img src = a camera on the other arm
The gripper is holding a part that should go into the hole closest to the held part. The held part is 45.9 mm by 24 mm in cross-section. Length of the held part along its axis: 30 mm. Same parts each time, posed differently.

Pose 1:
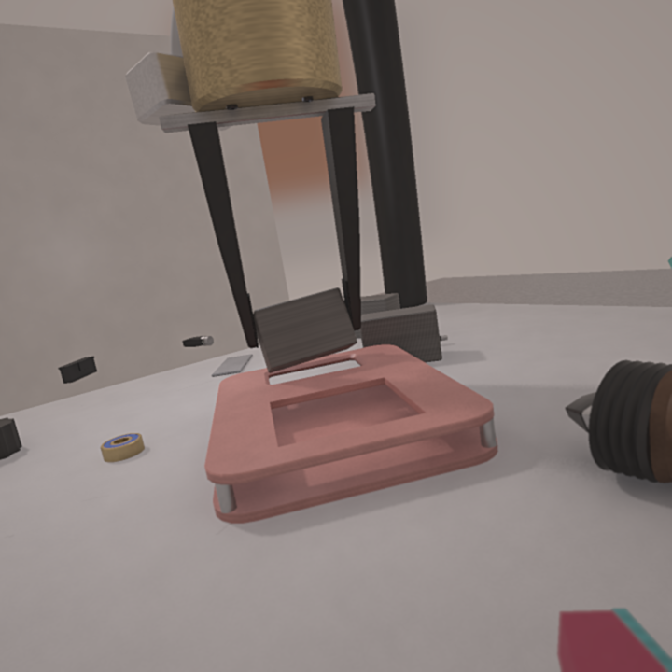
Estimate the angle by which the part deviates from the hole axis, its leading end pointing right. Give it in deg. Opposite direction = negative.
+7

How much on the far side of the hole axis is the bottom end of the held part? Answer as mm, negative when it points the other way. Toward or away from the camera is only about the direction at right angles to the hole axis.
0.0

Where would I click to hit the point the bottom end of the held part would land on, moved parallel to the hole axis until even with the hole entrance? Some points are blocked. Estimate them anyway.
[314, 368]

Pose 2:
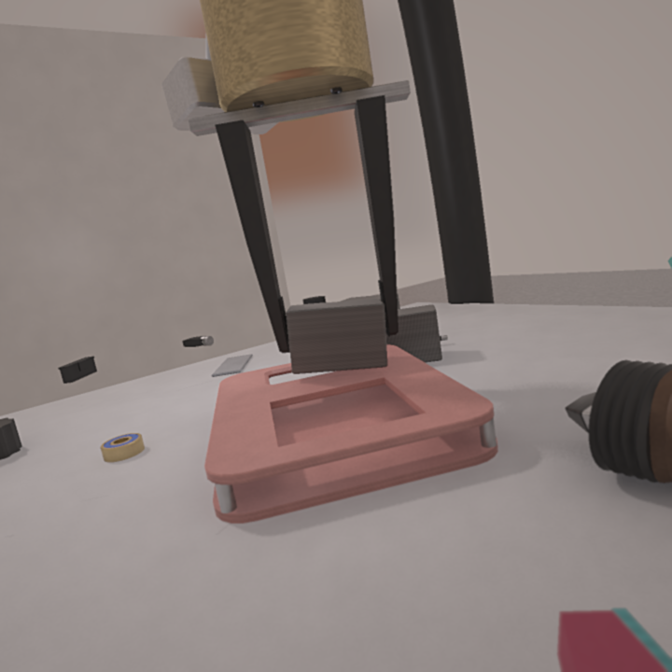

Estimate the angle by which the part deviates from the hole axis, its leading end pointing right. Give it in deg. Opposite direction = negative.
-5

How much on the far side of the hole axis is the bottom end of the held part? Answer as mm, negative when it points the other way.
-11.9

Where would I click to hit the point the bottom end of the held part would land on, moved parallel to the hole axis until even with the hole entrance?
[340, 369]
